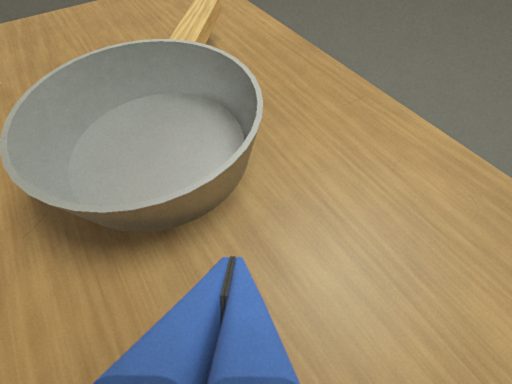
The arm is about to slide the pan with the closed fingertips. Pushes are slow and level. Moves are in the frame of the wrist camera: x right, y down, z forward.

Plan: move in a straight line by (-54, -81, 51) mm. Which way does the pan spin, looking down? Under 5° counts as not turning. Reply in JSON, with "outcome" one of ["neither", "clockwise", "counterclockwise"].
{"outcome": "neither"}

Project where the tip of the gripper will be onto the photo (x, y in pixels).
(155, 122)

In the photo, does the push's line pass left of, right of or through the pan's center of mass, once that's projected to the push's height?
Through it
